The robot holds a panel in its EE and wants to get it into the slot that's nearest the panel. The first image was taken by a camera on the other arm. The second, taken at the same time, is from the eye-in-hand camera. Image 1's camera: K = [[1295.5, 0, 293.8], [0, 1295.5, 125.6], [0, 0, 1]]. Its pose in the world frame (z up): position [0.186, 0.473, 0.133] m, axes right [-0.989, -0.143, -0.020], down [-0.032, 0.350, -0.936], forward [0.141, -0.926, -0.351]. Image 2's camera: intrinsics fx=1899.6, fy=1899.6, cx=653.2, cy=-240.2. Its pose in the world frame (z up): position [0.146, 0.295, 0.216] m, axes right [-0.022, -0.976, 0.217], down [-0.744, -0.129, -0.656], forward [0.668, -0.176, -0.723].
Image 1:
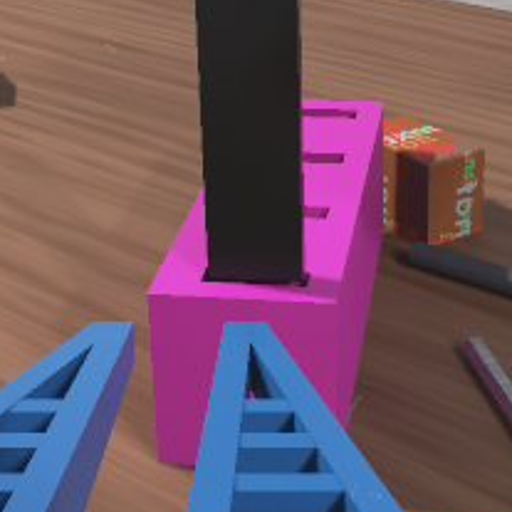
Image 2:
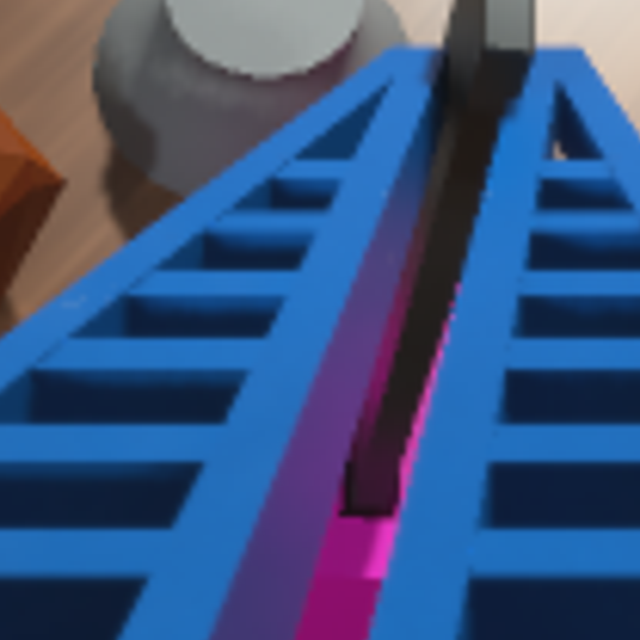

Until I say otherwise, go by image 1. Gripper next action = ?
It's lined up and straight, so push it straight in.
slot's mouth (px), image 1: (256, 276)
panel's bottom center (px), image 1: (256, 276)
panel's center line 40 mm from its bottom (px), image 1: (249, 48)
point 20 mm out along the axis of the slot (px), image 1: (252, 166)
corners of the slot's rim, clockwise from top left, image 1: (206, 266), (311, 271), (306, 286), (200, 281)
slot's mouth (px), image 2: (375, 425)
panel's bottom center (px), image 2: (374, 426)
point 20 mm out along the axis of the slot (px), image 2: (400, 336)
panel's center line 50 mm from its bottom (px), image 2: (448, 171)
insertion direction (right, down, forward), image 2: [-0.22, 0.66, 0.72]
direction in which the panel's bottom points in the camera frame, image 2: [-0.22, 0.66, 0.72]
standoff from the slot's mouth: 0.2 mm
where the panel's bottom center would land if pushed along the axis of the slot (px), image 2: (374, 427)
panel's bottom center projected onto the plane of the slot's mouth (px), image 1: (256, 276)
